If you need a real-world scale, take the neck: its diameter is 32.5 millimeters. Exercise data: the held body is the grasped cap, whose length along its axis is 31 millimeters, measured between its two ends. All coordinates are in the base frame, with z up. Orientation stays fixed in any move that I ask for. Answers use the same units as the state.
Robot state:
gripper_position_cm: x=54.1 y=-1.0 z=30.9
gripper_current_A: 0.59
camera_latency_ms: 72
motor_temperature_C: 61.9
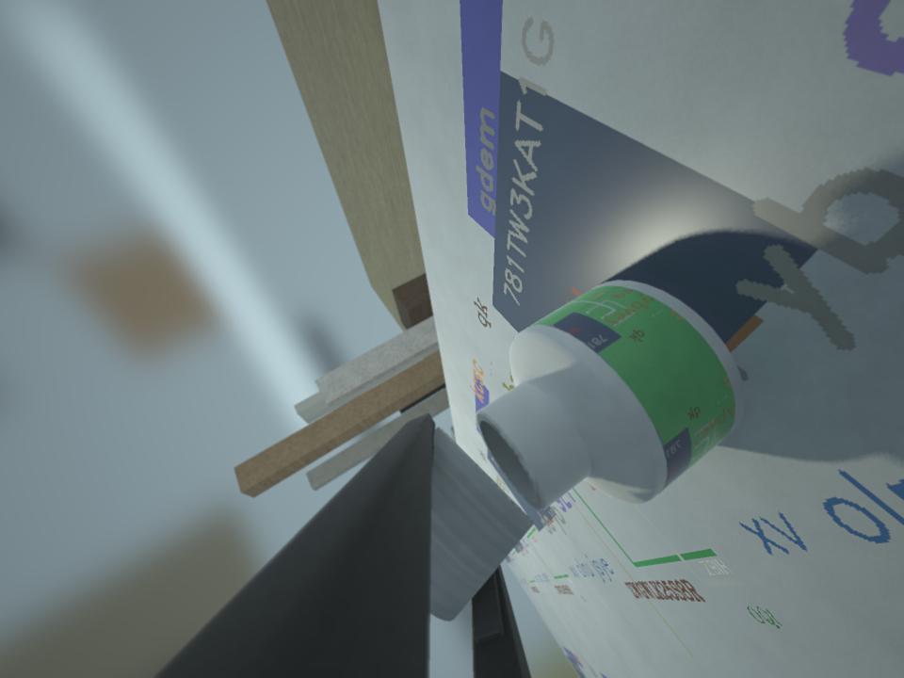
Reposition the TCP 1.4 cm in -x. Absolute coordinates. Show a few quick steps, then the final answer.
Now at x=54.1 y=-1.0 z=30.9
Move by x=-1.4 y=0.0 z=0.0
x: 54.1 - 1.4 = 52.7
y: -1.0 + 0.0 = -1.0
z: 30.9 + 0.0 = 30.9
Answer: x=52.7 y=-1.0 z=30.9
